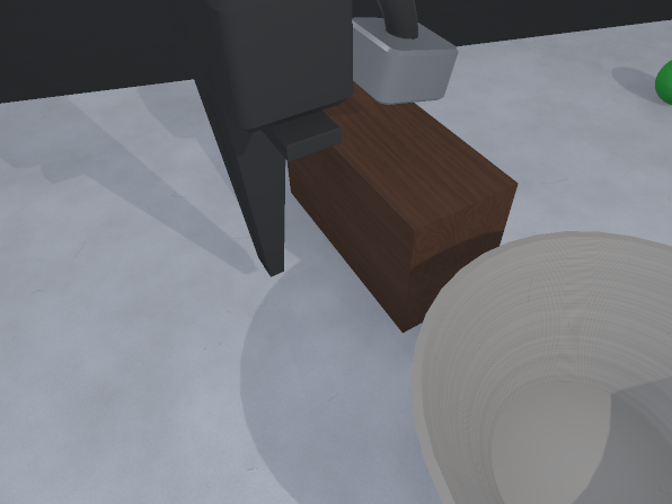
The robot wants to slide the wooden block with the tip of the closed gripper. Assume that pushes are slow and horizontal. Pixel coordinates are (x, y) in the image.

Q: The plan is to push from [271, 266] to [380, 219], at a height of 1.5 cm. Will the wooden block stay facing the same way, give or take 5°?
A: Yes.

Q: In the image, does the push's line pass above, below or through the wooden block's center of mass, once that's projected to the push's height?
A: Through it

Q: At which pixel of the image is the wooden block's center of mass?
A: [382, 188]

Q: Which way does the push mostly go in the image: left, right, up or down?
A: right
